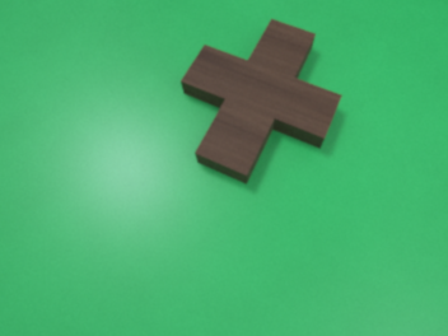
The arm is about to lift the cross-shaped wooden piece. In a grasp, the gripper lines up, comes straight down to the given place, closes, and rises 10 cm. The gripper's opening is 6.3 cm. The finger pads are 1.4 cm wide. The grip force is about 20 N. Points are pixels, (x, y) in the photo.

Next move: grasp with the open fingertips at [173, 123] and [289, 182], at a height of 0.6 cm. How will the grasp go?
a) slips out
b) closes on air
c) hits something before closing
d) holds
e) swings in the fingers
d
